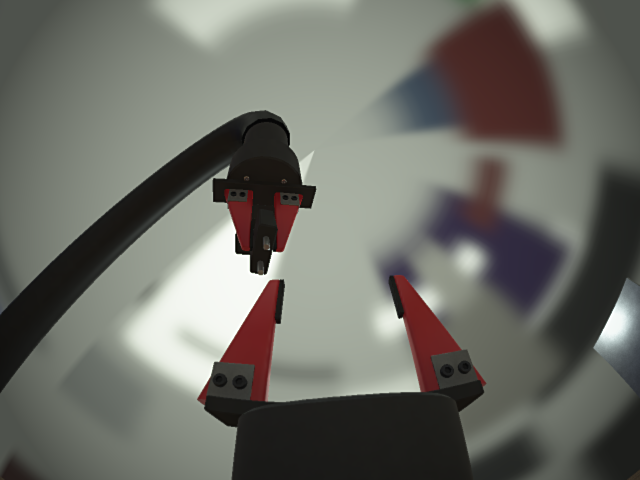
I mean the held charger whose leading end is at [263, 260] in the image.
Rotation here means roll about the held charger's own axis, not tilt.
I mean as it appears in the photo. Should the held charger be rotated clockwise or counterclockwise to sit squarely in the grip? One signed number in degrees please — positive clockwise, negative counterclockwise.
-8.5
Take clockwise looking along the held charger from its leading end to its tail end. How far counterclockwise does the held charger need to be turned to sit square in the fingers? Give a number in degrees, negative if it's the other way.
8.5
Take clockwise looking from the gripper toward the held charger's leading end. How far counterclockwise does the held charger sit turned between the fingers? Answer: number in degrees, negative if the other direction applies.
8.5
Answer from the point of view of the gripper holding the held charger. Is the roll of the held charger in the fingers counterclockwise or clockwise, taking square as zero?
Counterclockwise
